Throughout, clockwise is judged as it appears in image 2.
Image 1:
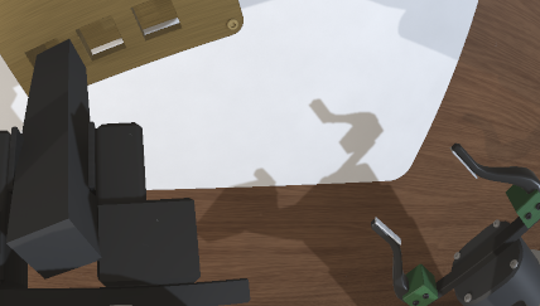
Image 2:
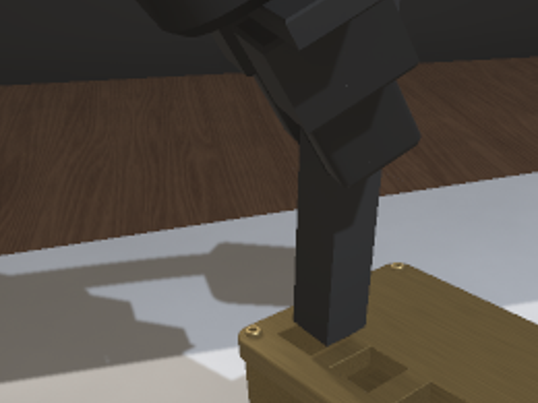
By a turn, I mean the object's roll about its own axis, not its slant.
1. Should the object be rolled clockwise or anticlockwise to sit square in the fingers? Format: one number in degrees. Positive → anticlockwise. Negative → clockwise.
-21
